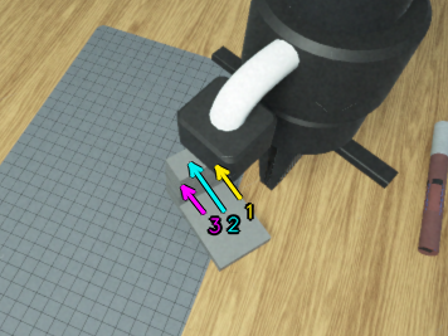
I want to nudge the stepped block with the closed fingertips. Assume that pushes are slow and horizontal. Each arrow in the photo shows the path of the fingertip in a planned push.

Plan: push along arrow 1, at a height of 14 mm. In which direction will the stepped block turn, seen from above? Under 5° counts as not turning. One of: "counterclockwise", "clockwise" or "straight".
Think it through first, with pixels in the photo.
The push goes from (239, 197) to (217, 167).
In the photo, it goes mostly up.
The center of mass is at (206, 188).
The push's line passes right of the center of mass.
Pushing up, right of the center of mass, turns it counterclockwise.
Answer: counterclockwise
